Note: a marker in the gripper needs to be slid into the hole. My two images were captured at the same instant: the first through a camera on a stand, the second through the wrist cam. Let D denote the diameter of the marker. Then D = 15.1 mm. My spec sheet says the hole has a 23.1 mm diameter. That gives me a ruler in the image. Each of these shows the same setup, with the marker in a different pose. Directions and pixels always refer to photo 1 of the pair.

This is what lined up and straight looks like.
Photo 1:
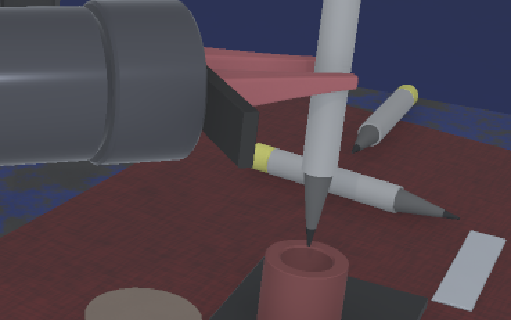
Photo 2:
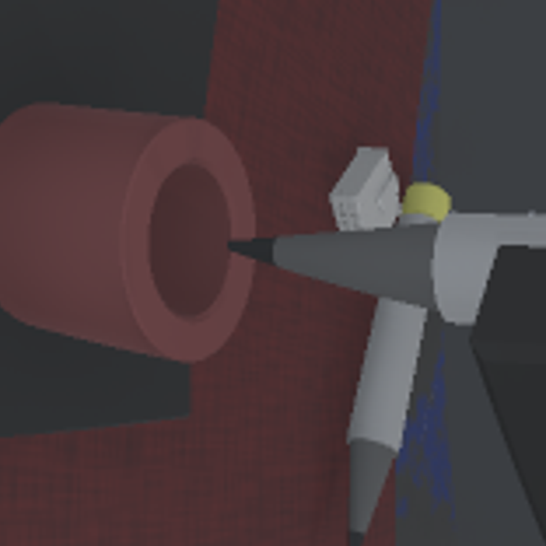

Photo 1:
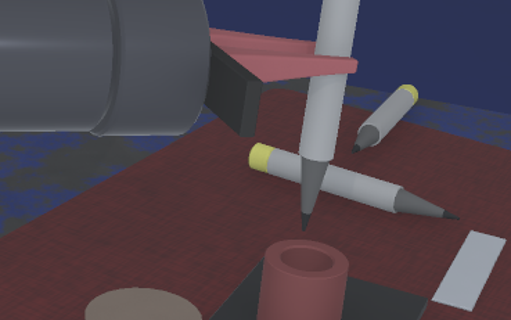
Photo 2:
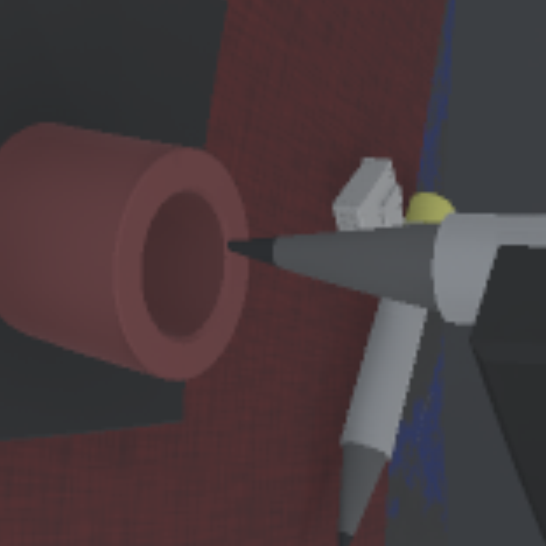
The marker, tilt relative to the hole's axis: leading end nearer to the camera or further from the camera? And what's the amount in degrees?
Nearer, 2°
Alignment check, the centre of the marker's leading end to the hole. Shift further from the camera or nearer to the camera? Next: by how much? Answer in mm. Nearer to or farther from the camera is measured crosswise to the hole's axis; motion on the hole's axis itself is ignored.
Nearer, 5 mm
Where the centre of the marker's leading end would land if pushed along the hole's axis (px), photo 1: [300, 251]

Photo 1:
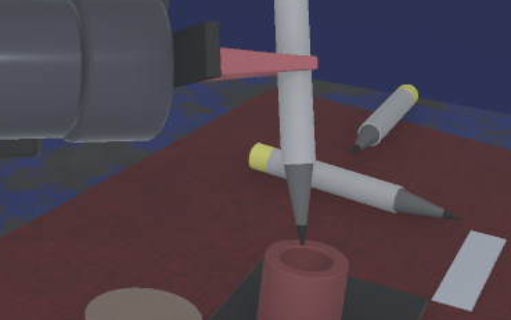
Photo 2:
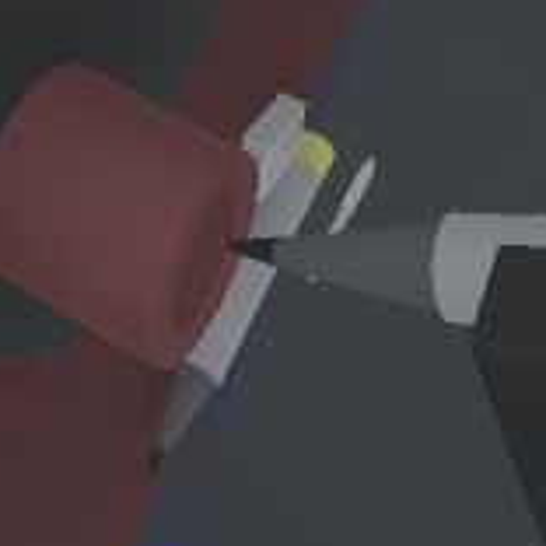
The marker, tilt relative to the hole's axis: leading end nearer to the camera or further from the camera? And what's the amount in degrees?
Nearer, 23°
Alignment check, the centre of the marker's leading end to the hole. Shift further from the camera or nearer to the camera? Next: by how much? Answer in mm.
Nearer, 5 mm
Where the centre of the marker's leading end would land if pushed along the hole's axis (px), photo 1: [301, 251]

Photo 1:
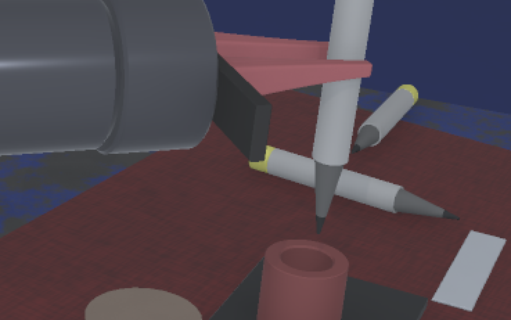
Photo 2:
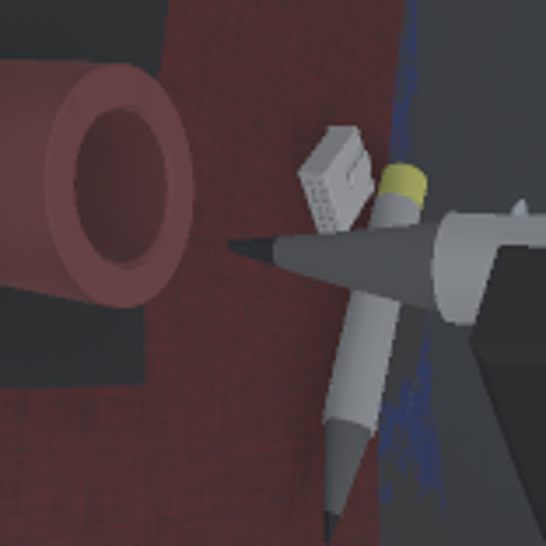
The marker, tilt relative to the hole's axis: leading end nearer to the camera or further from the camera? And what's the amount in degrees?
Further, 2°
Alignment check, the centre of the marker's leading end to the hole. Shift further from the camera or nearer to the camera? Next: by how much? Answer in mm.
Further, 8 mm
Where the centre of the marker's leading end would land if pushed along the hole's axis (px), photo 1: [313, 267]

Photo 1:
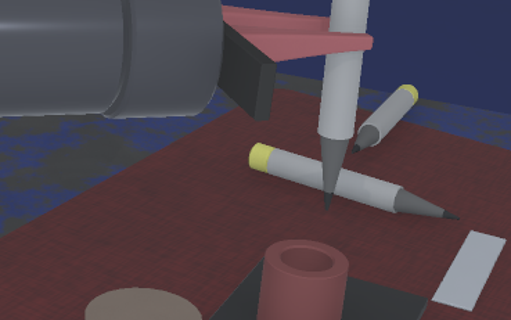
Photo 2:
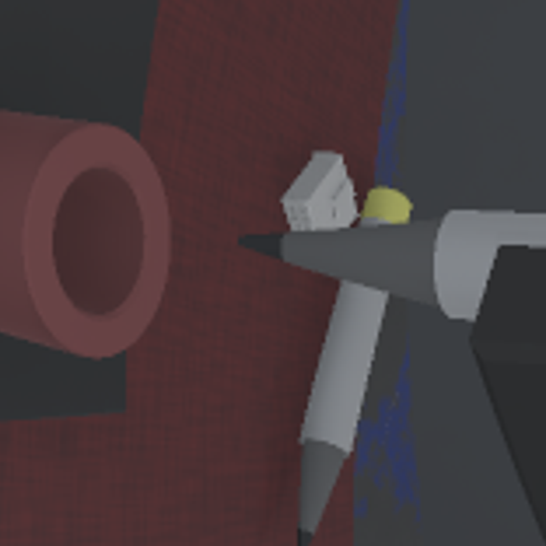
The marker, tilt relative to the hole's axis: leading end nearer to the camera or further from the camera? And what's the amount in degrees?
0°
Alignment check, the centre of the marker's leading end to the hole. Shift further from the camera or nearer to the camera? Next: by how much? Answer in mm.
Nearer, 2 mm
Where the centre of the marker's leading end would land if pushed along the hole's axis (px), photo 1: [319, 257]

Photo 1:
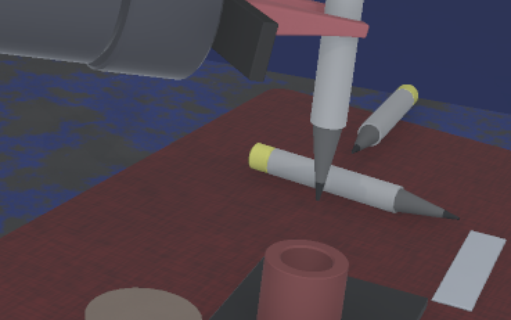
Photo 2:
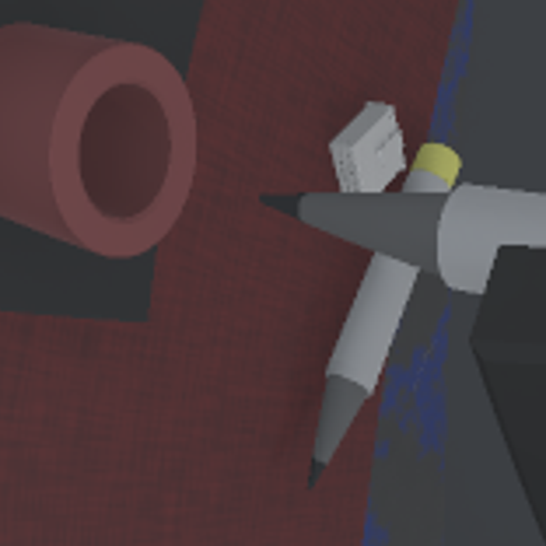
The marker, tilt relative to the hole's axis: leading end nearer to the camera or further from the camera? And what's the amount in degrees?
0°
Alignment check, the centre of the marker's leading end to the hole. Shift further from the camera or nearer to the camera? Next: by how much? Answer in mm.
Further, 3 mm
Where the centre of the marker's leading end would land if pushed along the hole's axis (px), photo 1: [309, 261]
